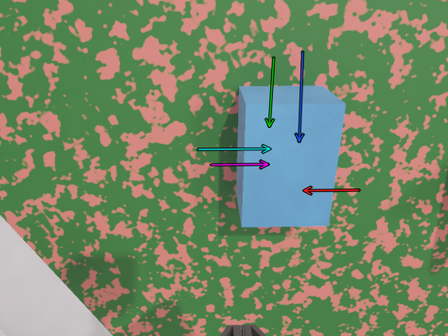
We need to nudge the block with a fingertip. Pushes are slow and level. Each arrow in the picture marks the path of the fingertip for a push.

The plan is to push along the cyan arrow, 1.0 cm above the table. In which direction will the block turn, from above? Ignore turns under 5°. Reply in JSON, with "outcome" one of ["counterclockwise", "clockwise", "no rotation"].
{"outcome": "no rotation"}
